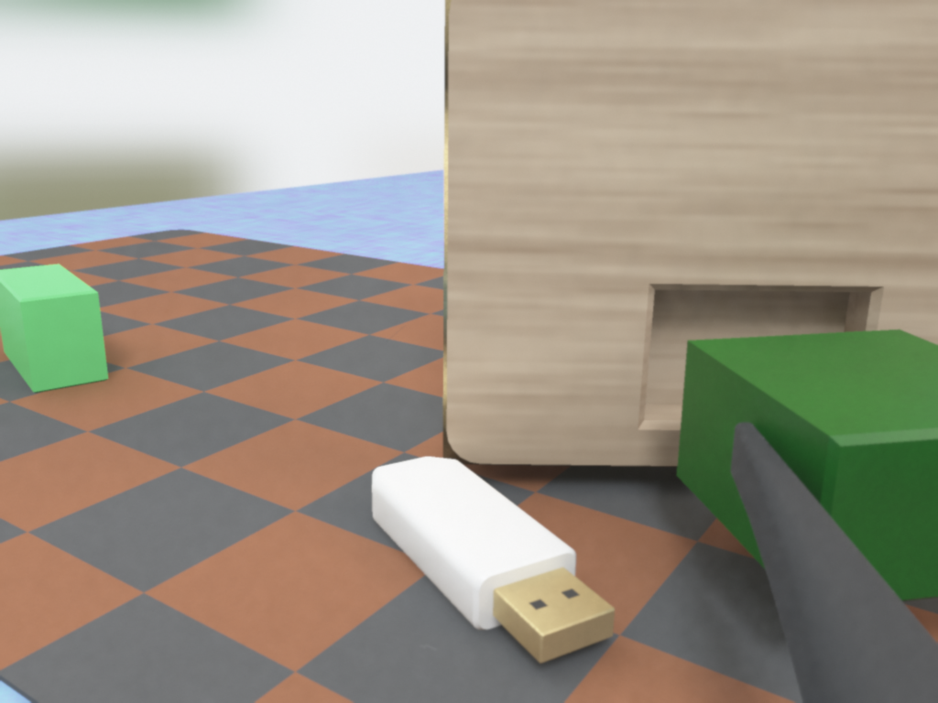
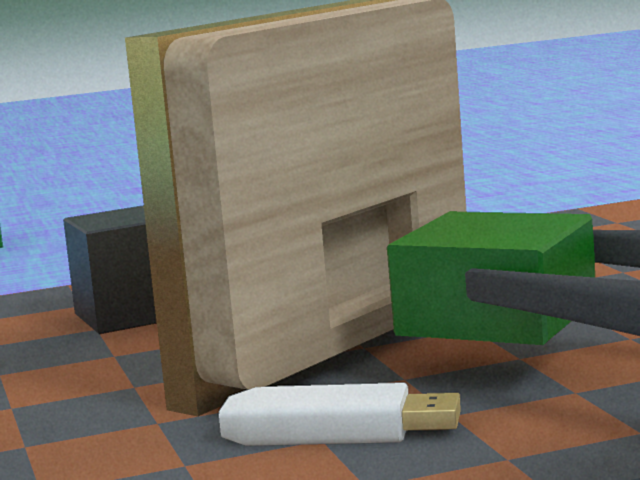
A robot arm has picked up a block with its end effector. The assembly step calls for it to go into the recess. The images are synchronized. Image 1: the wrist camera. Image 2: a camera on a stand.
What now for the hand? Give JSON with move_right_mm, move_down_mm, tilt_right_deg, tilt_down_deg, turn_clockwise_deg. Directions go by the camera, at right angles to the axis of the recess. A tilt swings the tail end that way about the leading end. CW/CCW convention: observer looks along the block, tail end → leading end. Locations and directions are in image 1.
{"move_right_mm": -0.1, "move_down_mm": -2.4, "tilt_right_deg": -10, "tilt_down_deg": 0, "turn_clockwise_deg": 1}
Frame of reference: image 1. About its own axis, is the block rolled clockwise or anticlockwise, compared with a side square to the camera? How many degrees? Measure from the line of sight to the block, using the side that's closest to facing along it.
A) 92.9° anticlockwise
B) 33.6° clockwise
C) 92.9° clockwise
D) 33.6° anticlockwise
D
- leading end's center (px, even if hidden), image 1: (784, 400)
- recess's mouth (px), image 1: (757, 359)
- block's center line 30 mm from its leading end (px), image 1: (906, 480)
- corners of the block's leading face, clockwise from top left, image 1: (690, 344), (889, 333), (871, 452), (680, 467)
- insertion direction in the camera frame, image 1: [0.00, -0.30, 0.95]
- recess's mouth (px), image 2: (374, 257)
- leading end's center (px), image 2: (420, 271)
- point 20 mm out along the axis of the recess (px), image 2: (438, 263)
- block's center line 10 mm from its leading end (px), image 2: (456, 272)
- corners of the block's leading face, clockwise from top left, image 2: (386, 247), (445, 215), (451, 292), (393, 330)
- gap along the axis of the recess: 14.1 mm
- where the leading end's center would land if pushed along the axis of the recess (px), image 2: (375, 266)
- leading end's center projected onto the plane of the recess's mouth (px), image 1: (756, 372)
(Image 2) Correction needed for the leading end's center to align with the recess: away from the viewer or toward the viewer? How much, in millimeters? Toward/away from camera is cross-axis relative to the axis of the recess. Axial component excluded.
toward, 0.8 mm
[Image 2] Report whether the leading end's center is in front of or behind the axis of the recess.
behind
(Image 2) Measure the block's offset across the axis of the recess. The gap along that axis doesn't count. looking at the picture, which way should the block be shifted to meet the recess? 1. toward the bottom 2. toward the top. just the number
2
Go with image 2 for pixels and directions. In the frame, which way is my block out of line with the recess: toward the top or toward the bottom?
bottom
